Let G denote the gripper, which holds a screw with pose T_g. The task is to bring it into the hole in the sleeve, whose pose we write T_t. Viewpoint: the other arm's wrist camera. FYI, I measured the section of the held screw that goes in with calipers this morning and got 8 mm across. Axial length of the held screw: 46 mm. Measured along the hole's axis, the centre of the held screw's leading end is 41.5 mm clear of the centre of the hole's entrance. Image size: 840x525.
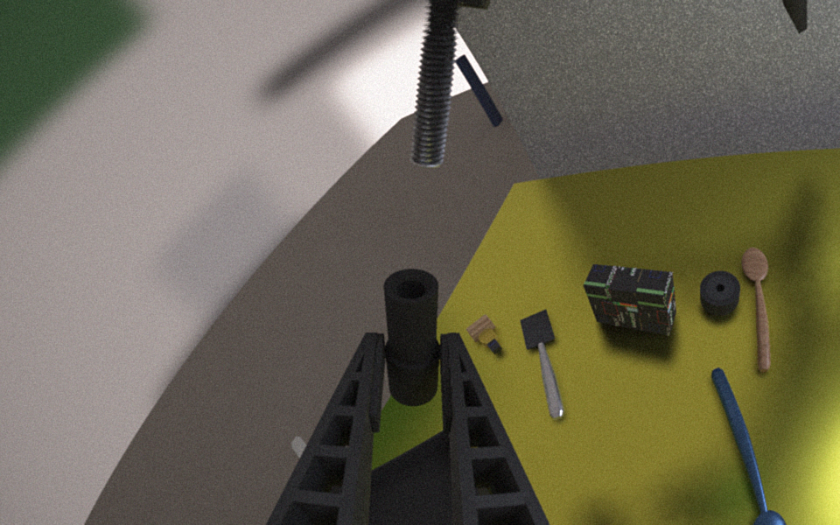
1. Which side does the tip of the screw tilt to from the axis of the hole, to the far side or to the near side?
Far side
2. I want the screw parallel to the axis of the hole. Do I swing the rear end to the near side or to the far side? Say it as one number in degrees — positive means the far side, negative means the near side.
5
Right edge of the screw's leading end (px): (442, 162)
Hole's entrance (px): (411, 285)
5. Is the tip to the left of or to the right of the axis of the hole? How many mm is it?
4 mm right
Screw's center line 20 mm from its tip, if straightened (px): (427, 77)
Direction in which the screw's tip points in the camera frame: [-0.09, 0.76, 0.64]
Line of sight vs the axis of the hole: 51 deg
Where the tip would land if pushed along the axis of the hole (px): (425, 296)
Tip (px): (426, 161)
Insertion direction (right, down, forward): [0.00, 0.82, 0.58]
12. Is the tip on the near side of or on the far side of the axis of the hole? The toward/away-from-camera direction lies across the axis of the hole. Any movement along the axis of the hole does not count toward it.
Near side
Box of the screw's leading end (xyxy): [410, 155, 442, 168]
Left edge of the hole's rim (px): (396, 285)
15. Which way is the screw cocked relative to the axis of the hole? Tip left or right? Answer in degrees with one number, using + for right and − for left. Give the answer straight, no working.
-5
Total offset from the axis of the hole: 7 mm
